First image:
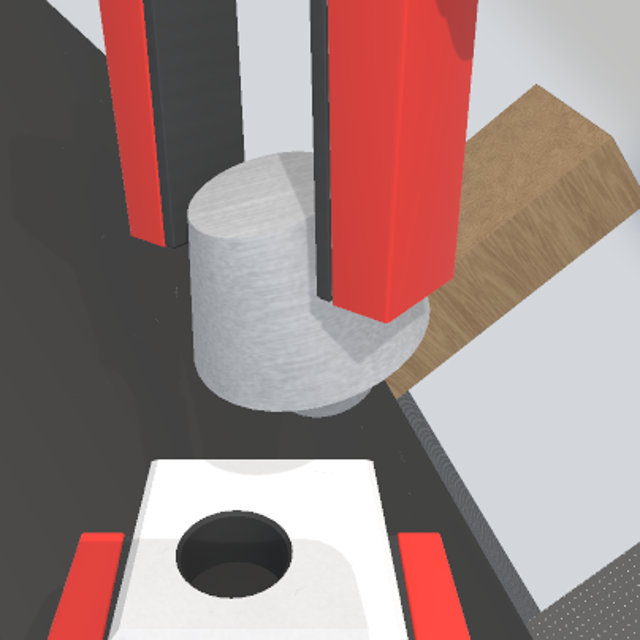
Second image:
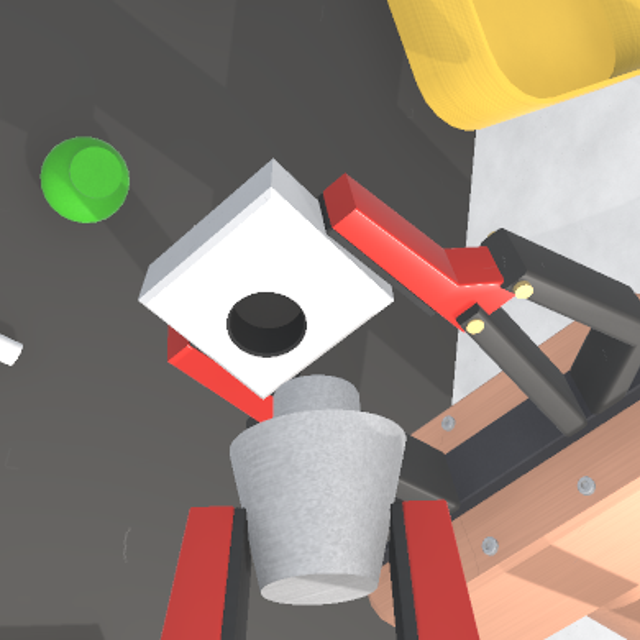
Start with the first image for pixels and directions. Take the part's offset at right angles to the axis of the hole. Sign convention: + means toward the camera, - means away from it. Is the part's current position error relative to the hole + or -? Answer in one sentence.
The error is +.

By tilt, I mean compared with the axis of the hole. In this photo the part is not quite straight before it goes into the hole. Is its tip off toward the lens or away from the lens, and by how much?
Away from the lens, 17°

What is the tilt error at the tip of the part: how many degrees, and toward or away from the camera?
17° away from the camera

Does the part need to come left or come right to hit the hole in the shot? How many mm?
Left, 13.9 mm

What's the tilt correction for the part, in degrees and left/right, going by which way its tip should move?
15° left

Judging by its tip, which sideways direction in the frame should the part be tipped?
Left
